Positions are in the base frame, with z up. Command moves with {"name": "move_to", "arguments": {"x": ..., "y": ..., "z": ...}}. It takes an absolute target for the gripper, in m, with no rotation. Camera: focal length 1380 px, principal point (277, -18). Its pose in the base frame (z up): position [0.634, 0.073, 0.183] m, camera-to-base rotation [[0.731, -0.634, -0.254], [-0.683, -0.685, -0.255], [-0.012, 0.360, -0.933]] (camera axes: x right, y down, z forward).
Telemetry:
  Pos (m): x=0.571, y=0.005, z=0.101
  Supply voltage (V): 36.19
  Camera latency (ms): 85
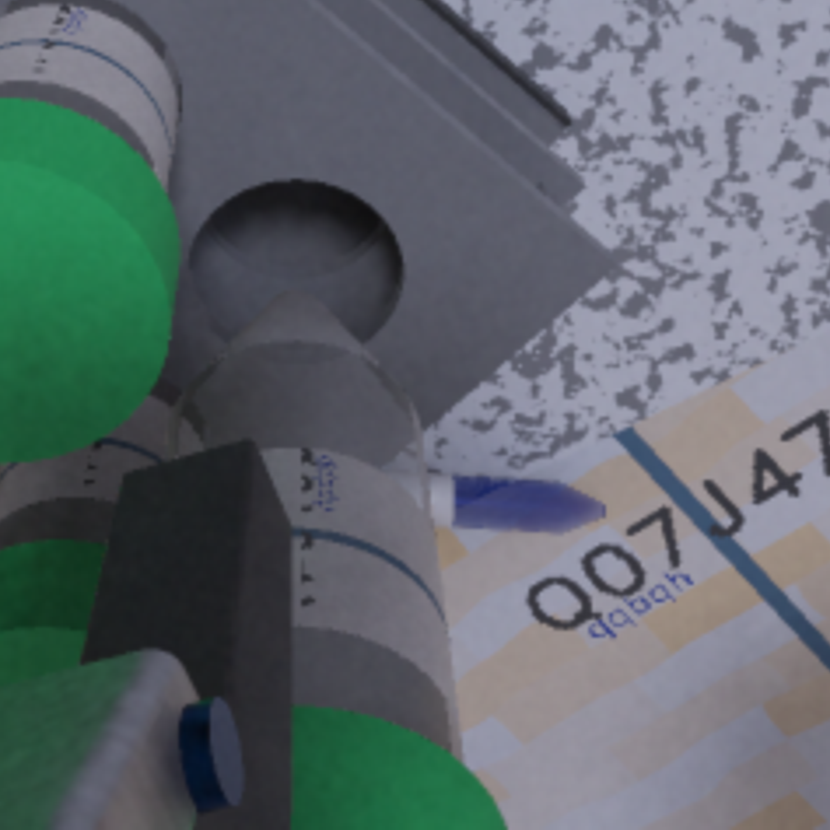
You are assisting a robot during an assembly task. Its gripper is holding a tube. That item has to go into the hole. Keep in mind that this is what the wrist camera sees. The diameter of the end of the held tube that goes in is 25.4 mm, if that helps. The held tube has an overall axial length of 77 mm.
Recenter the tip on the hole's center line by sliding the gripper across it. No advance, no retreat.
{"name": "move_to", "arguments": {"x": 0.571, "y": 0.005, "z": 0.101}}
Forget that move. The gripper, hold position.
{"name": "move_to", "arguments": {"x": 0.571, "y": 0.005, "z": 0.101}}
